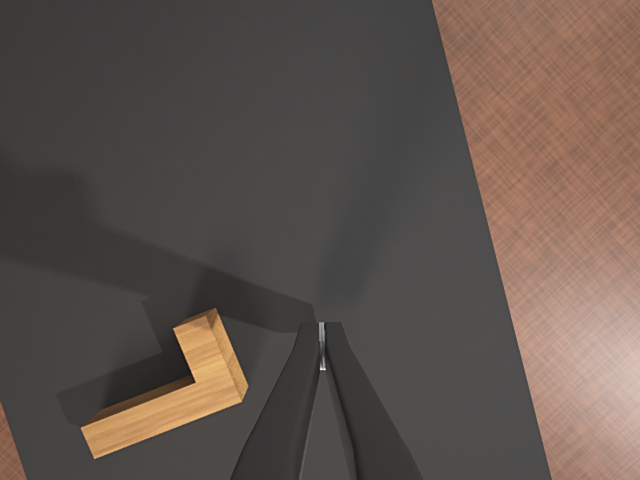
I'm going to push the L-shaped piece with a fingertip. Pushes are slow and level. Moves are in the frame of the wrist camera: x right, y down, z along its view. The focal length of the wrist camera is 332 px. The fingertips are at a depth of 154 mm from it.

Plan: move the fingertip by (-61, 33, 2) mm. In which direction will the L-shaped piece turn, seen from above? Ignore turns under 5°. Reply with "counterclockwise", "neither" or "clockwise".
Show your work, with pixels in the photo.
The push goes from (321, 335) to (192, 405).
In the photo, it goes mostly left.
The center of mass is at (178, 389).
The push's line passes below the center of mass.
Pushing left, below the center of mass, turns it clockwise.
Answer: clockwise

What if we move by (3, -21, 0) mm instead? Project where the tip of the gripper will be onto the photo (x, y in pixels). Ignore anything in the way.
(329, 291)
